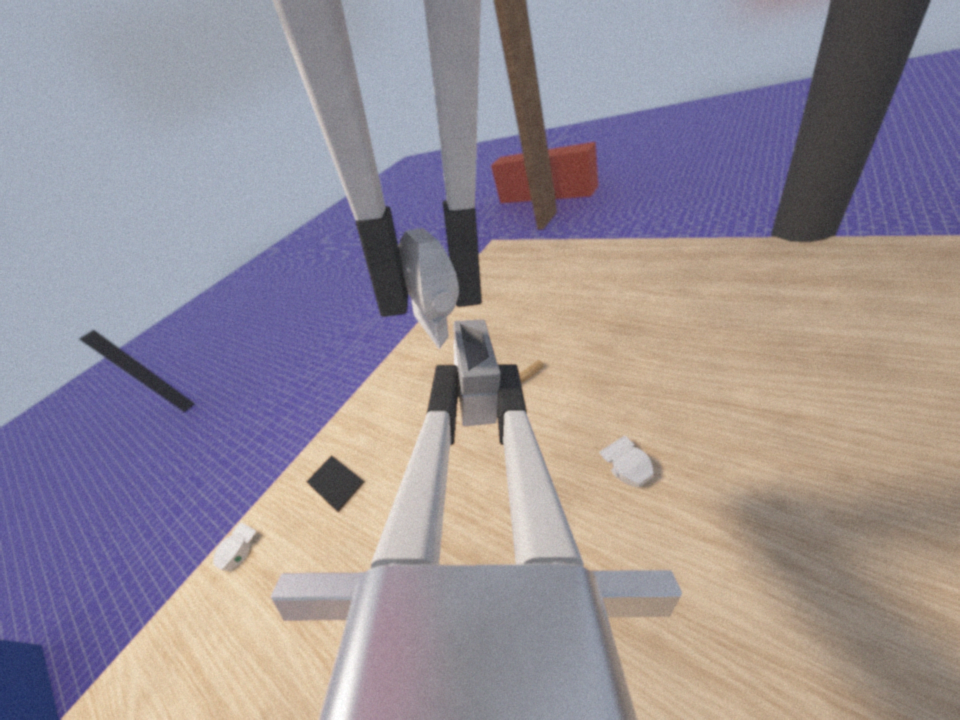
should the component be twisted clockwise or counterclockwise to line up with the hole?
clockwise
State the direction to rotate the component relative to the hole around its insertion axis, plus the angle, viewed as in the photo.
clockwise, 20°
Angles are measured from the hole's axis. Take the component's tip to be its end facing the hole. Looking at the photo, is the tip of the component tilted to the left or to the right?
To the right.
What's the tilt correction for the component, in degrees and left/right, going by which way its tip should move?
3° left
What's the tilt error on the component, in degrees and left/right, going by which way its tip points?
3° right
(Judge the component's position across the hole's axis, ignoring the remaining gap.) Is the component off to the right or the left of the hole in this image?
The left
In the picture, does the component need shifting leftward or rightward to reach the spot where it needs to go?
It needs shifting rightward.
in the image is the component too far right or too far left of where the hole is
too far left
